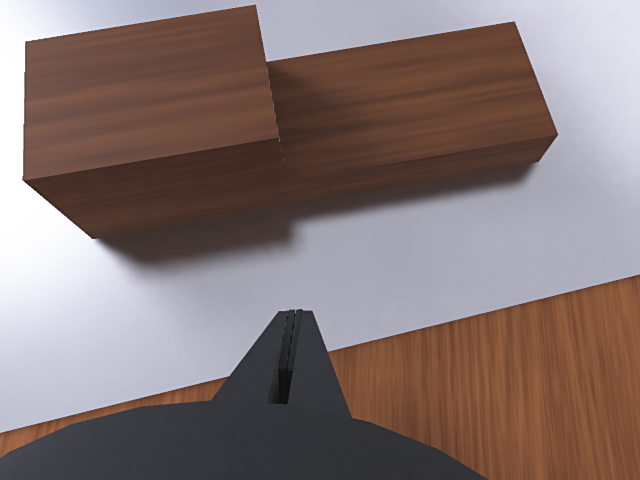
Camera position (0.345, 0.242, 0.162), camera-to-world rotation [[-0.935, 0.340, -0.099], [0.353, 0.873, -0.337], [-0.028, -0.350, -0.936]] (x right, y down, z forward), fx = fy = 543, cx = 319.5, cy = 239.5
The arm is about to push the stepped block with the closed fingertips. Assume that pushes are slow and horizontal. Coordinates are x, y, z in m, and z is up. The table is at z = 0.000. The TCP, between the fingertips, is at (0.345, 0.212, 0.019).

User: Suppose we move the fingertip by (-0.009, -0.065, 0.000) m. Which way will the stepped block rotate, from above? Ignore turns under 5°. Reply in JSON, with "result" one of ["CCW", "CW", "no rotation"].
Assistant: {"result": "no rotation"}

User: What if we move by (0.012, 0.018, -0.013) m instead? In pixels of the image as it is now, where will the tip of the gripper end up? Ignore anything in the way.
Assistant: (280, 414)

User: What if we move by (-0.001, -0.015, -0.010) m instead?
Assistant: (285, 286)
